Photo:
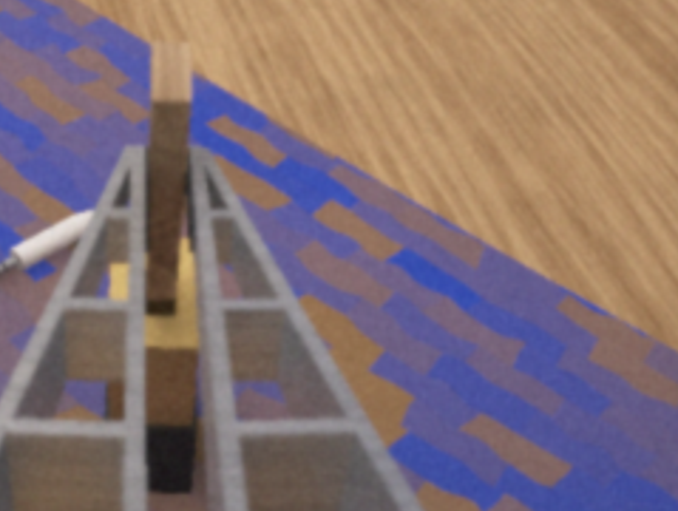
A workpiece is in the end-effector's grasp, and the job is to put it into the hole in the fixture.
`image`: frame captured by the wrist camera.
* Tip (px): (161, 273)
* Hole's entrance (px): (160, 291)
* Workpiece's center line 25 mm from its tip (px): (164, 217)
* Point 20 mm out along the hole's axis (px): (162, 241)
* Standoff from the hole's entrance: 9.9 mm
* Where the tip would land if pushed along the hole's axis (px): (160, 297)
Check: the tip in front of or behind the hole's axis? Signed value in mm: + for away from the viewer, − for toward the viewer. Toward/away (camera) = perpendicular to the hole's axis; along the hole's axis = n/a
-1.7
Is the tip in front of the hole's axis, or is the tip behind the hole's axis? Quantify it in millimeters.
1.7 mm in front
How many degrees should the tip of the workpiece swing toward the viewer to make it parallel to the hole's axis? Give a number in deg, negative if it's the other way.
7.0
